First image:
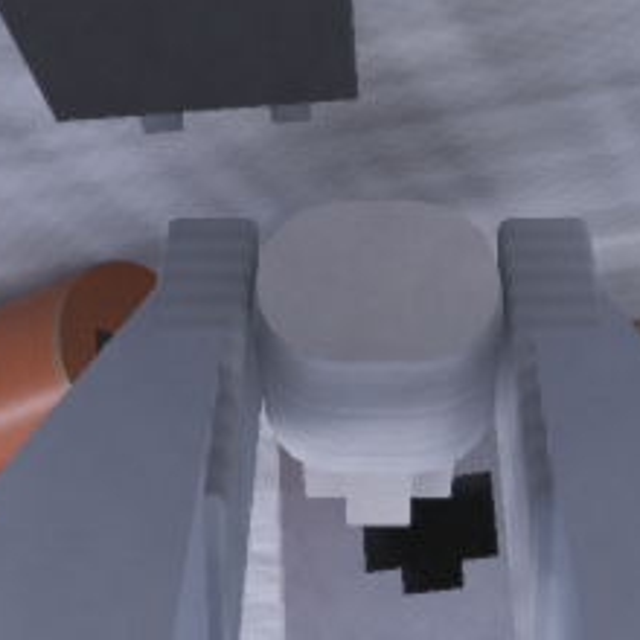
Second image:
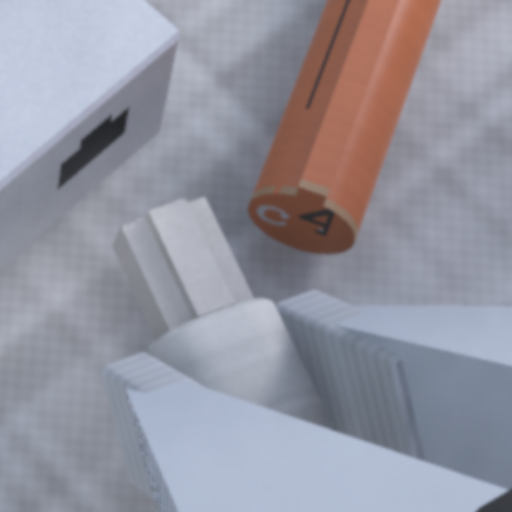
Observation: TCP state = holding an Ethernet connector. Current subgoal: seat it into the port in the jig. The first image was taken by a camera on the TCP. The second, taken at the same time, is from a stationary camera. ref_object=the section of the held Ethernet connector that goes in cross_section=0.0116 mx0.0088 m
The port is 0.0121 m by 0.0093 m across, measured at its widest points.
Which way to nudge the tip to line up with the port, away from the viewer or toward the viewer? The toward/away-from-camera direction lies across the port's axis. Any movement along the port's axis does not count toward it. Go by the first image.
Toward
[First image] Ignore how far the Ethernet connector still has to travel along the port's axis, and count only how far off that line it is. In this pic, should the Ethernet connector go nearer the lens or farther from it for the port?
Nearer
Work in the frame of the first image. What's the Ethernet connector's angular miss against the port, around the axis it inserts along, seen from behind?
3 degrees clockwise
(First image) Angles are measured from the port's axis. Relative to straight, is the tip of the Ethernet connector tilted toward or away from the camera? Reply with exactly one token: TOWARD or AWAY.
AWAY
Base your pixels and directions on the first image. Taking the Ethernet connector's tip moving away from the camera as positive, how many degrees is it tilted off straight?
15°
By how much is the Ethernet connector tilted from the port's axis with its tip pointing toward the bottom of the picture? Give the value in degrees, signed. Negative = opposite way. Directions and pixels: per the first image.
+15
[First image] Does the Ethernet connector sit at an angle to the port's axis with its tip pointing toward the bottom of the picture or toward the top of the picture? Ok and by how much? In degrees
15° down
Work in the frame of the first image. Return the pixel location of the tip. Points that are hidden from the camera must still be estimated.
[378, 458]
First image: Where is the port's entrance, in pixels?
[428, 522]
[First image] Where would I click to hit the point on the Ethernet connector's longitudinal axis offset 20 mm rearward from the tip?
[378, 371]
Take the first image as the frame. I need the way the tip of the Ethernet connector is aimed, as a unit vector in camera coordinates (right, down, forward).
[0.00, 0.55, 0.83]
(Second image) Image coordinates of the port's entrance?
[93, 148]
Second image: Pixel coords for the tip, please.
[157, 220]
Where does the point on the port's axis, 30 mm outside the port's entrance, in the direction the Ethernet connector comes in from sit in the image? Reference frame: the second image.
[268, 308]
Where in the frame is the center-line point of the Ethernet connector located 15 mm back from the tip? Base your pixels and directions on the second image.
[207, 325]
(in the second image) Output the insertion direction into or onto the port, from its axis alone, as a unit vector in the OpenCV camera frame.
[-0.67, -0.65, 0.36]
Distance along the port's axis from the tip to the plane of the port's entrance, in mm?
11.6 mm
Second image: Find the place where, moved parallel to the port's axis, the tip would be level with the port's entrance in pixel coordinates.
[92, 160]
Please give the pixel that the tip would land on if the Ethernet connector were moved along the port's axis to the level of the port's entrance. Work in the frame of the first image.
[423, 481]
